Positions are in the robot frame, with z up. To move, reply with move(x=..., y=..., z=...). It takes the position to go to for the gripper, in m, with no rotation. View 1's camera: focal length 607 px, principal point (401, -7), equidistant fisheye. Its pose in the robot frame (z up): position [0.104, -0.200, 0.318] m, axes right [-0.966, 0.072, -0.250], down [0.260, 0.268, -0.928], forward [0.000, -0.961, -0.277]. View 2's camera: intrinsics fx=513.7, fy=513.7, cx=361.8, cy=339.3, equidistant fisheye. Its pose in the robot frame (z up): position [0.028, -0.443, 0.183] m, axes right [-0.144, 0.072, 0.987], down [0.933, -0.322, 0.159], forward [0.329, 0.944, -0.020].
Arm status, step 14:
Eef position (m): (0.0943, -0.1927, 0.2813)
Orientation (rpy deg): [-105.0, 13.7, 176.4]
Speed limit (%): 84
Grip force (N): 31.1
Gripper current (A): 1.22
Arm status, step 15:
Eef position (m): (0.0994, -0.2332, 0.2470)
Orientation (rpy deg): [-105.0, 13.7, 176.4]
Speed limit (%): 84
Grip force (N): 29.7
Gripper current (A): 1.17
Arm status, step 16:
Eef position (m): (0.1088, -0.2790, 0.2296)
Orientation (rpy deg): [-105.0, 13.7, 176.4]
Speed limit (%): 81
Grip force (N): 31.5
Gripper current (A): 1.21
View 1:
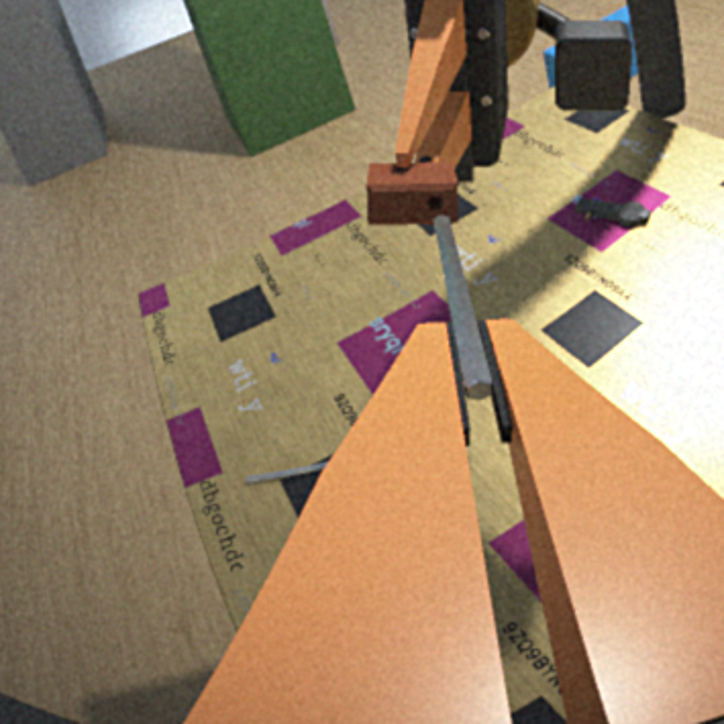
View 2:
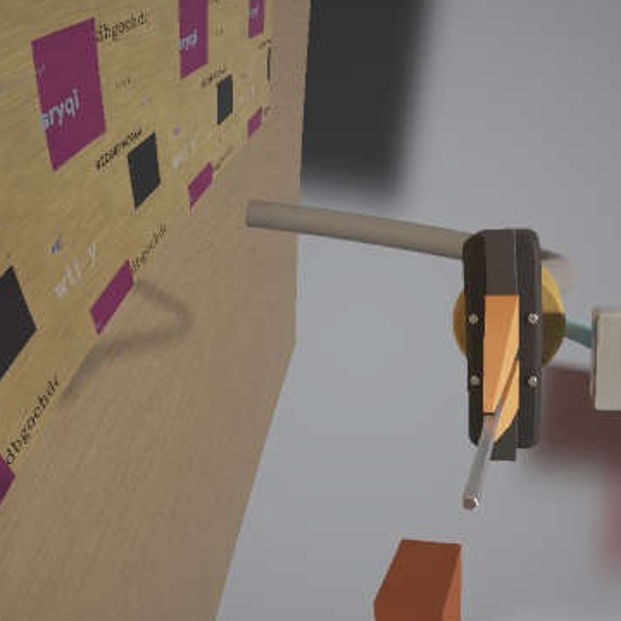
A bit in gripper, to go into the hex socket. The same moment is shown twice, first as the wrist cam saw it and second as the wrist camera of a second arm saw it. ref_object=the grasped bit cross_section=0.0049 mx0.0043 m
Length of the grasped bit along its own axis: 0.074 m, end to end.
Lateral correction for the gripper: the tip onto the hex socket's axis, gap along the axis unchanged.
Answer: move(x=0.1101, y=-0.2780, z=0.2257)
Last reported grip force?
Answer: 31.5 N
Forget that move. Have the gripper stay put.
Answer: move(x=0.1088, y=-0.2790, z=0.2296)
